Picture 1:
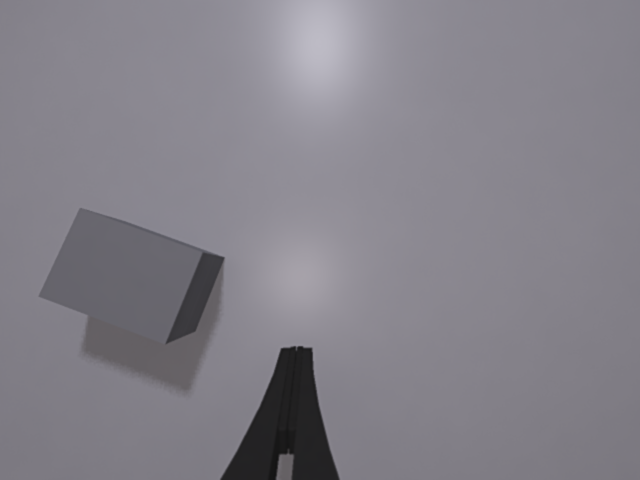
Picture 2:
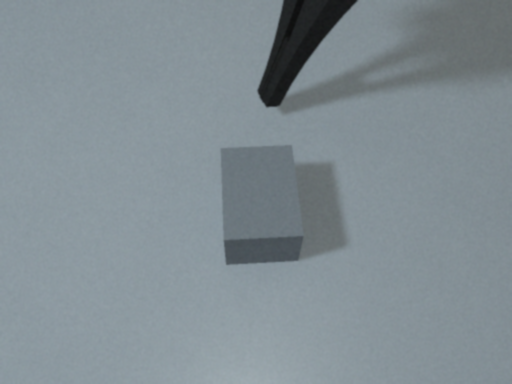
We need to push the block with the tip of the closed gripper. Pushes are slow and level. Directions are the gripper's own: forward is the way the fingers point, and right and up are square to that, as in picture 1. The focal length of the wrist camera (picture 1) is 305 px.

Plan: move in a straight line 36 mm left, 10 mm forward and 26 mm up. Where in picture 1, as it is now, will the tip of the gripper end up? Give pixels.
[197, 277]

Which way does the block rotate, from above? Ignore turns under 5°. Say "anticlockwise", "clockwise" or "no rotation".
anticlockwise
